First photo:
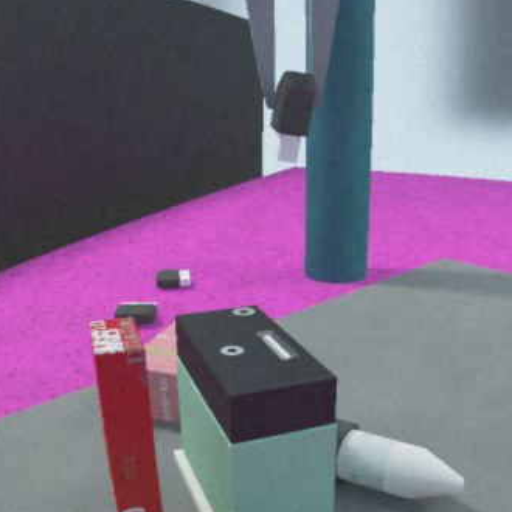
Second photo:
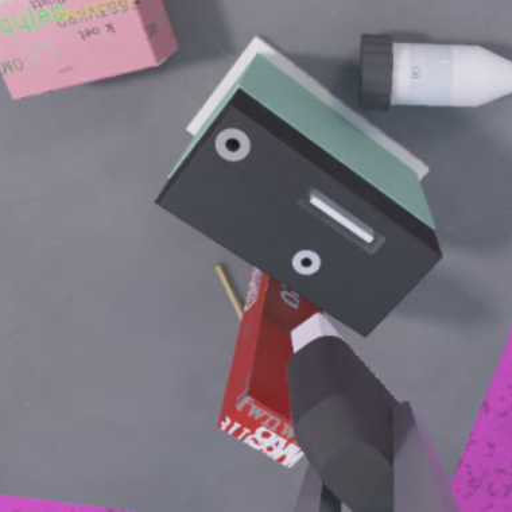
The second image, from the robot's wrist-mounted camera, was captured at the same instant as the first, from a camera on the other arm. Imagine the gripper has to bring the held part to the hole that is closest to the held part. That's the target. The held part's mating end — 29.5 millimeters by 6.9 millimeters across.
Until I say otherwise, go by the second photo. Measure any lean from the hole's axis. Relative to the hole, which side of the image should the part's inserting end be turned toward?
Right
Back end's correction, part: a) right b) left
b
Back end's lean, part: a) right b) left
a
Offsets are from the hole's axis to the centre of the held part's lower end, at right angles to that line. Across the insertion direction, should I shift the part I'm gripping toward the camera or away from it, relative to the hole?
I should shift it away from the camera.
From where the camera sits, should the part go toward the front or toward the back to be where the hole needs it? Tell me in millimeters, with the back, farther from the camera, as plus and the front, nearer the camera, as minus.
+4.1 mm
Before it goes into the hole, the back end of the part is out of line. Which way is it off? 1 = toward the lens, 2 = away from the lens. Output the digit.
1
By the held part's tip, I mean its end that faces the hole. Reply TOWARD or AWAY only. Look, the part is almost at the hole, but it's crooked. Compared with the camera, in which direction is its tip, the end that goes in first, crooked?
AWAY
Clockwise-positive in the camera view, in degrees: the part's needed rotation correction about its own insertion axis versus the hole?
-17°
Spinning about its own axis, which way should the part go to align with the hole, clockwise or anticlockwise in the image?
It should go anticlockwise.
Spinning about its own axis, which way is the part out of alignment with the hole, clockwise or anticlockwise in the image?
It's out clockwise.
